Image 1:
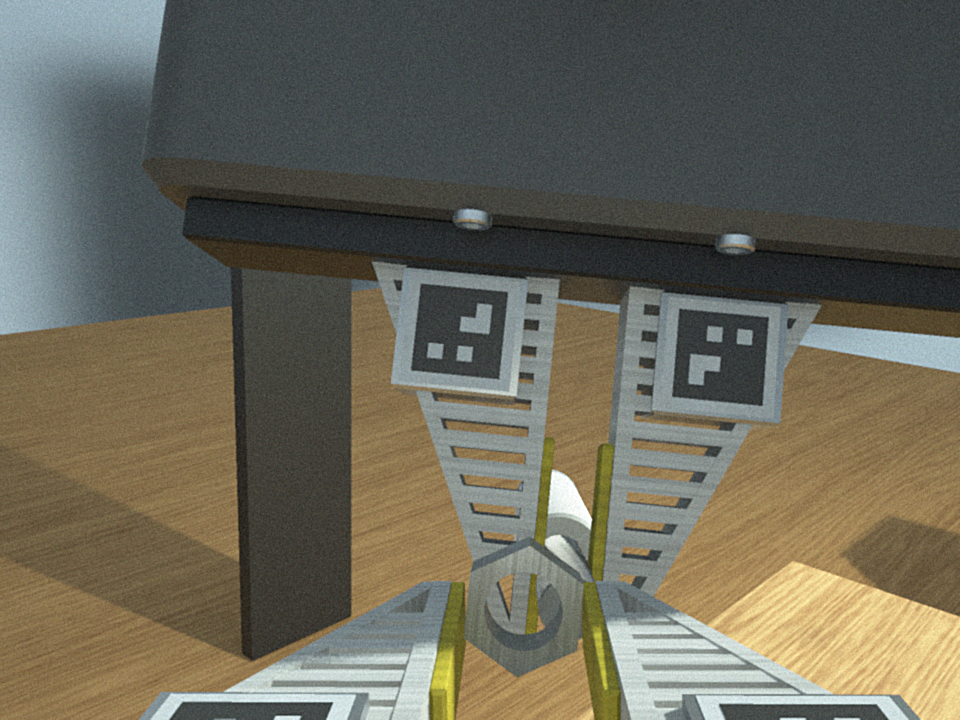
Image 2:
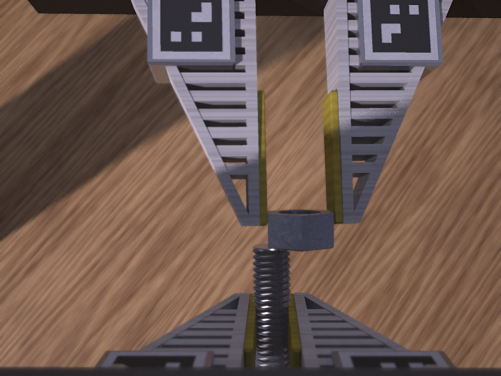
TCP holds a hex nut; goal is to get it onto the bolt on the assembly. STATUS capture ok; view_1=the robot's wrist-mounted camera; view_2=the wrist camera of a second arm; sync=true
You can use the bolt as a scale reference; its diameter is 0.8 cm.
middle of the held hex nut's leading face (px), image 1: [523, 597]
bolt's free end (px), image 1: [570, 609]
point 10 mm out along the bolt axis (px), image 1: [575, 632]
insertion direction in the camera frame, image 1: [0.04, 0.03, 1.00]
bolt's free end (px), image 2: [271, 245]
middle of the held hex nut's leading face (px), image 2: [299, 245]
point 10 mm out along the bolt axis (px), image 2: [270, 197]
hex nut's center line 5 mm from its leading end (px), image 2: [299, 221]
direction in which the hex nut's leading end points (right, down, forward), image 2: [0.01, 1.00, 0.04]
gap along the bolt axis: 0 mm
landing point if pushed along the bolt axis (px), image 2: [299, 246]
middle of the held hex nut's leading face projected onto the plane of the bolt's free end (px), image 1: [523, 597]
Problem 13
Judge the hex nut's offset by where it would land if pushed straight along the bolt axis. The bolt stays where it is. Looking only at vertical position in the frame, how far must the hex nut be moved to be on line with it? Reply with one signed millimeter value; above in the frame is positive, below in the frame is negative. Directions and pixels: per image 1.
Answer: -1 mm
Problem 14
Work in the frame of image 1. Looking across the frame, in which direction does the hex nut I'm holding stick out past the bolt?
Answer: To the left.
